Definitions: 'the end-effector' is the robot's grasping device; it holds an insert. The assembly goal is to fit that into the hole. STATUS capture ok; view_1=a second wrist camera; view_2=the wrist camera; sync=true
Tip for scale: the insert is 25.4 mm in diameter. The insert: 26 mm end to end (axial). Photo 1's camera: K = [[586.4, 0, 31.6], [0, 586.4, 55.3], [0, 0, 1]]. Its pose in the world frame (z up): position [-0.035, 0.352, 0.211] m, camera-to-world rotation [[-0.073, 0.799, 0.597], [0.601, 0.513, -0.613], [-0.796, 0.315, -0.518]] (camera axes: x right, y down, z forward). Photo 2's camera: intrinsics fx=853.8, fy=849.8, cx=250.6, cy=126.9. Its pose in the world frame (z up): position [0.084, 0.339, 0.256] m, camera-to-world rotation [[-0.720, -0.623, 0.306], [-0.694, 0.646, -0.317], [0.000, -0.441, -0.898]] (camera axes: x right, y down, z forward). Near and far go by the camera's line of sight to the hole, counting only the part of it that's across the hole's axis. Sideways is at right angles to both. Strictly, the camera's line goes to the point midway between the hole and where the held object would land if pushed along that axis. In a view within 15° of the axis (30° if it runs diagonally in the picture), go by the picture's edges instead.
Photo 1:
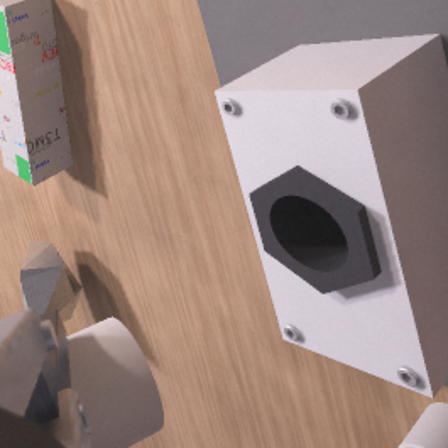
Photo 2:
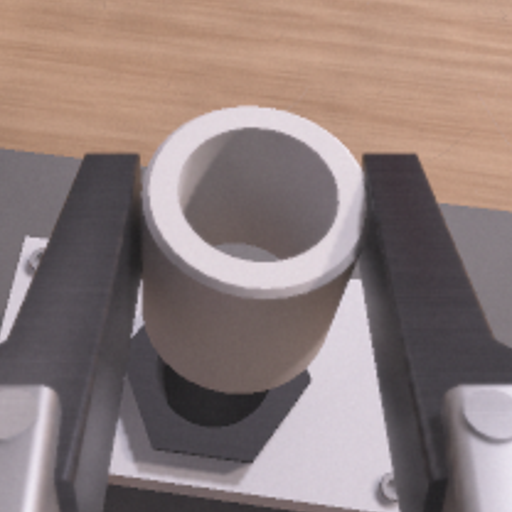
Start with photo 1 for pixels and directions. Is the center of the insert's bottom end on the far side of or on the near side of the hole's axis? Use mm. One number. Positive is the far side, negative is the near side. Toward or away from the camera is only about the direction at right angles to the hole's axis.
-8.7
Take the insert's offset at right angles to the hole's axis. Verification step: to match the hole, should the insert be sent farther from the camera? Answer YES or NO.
YES
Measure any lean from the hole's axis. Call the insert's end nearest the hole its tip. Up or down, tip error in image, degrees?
Down 11.8°
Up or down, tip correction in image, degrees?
Up 11.8°
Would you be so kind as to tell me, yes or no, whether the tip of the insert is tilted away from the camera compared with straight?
No
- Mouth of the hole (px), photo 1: (306, 233)
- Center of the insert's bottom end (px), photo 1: (132, 372)
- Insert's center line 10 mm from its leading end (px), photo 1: (95, 390)
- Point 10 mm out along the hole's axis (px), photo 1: (288, 248)
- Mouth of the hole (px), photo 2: (215, 365)
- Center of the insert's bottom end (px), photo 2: (237, 301)
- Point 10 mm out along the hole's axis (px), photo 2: (213, 357)
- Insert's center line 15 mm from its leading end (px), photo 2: (248, 243)
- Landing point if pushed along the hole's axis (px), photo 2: (242, 395)
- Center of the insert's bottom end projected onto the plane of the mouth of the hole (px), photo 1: (317, 216)
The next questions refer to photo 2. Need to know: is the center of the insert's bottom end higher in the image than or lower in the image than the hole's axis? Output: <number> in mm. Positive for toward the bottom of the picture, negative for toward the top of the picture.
6.4
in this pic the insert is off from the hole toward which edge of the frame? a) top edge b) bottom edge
b
